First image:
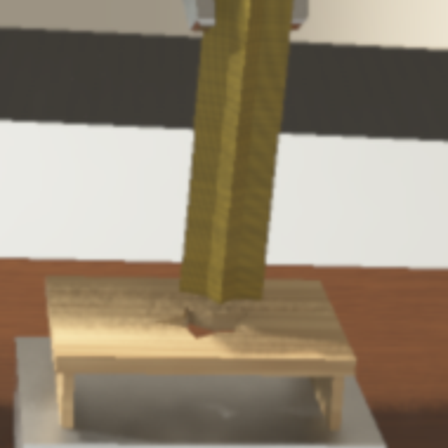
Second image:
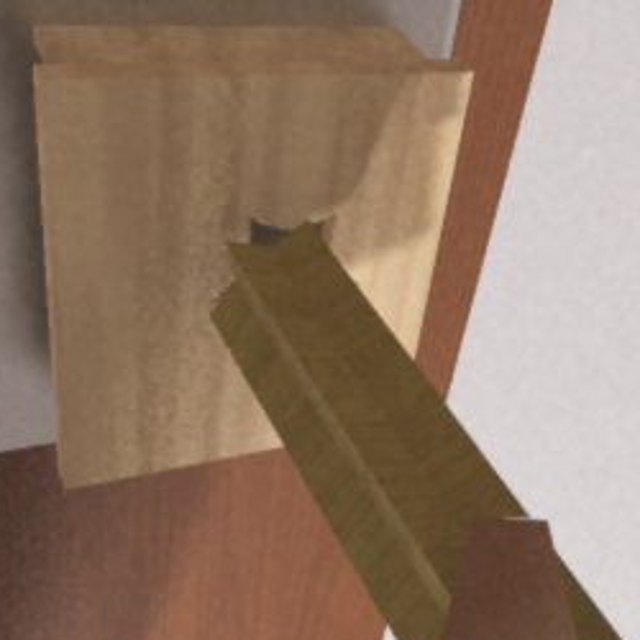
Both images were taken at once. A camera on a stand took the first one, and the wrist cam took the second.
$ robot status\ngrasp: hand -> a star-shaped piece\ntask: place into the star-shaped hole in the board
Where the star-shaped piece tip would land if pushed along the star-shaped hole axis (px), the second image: (259, 256)
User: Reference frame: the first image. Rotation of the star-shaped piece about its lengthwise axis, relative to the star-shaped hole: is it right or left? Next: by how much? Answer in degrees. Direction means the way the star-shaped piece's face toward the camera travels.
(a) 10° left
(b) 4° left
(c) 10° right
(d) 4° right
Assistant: c
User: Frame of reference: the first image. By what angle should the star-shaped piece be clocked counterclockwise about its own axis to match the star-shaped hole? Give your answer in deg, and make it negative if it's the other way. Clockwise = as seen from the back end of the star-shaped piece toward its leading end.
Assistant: -10
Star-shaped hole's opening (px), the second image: (291, 271)
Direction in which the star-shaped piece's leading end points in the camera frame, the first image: [-0.11, 0.93, 0.35]
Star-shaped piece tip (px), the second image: (273, 279)
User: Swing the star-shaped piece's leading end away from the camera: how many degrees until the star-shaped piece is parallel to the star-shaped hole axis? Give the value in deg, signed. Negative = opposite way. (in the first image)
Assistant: +1
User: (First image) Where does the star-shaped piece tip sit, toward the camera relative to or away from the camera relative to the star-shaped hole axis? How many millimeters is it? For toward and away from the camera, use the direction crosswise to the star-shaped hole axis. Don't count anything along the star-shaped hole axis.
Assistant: Away, 6.4 mm
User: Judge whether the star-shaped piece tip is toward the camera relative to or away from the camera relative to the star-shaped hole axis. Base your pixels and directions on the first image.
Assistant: Away
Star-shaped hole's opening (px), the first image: (208, 322)
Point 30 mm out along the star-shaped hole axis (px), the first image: (213, 214)
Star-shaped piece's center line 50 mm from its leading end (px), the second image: (404, 477)
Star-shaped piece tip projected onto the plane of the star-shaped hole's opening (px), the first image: (219, 315)
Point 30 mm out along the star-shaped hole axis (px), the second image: (362, 381)
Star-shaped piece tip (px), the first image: (220, 292)
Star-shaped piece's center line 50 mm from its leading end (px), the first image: (239, 109)
